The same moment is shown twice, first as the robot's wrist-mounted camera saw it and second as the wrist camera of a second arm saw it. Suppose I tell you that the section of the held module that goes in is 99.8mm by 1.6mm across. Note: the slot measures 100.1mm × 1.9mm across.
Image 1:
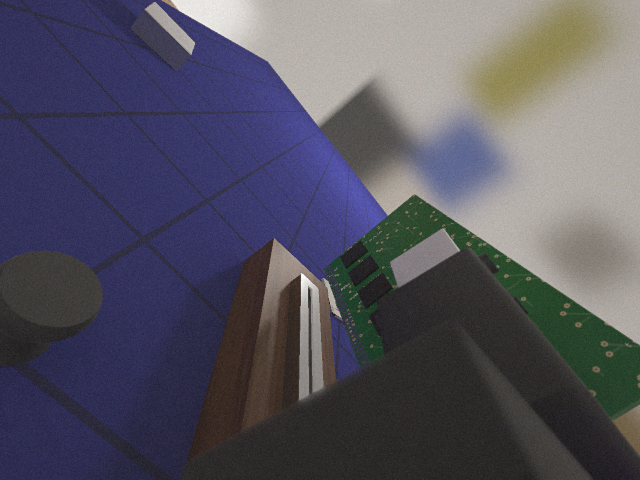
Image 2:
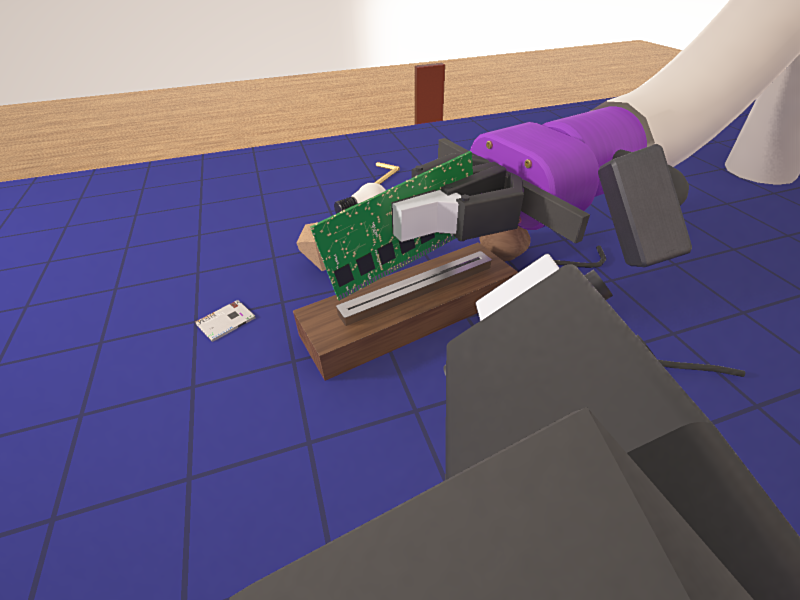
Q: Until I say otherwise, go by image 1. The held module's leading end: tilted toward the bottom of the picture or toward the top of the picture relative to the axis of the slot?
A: down
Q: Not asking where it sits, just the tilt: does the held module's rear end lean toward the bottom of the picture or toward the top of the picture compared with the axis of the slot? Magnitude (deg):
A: up, 7°
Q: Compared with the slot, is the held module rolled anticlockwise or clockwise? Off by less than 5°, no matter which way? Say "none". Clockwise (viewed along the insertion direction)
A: none
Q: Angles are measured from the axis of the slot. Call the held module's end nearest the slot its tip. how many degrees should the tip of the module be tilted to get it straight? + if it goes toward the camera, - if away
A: -7°
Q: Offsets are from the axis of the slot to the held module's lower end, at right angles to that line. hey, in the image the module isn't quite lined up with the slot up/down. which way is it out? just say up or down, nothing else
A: up
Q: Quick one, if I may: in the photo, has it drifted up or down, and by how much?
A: Up, 4.3 mm
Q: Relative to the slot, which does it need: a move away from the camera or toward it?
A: toward
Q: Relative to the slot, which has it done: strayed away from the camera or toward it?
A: away
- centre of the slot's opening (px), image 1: (311, 385)
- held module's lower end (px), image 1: (352, 346)
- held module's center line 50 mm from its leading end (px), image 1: (480, 249)
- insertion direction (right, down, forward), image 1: [-0.76, 0.57, 0.32]
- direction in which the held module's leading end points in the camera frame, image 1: [-0.75, 0.64, 0.17]
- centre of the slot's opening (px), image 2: (418, 281)
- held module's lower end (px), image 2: (410, 262)
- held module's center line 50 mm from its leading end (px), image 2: (396, 191)
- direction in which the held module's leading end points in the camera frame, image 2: [0.17, 0.69, 0.70]
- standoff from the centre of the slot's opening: 17.5 mm
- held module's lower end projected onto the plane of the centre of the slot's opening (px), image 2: (410, 284)
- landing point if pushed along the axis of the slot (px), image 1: (311, 369)
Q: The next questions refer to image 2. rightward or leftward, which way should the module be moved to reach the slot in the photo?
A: rightward
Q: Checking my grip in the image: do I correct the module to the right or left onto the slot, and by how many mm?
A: Right, 5.3 mm
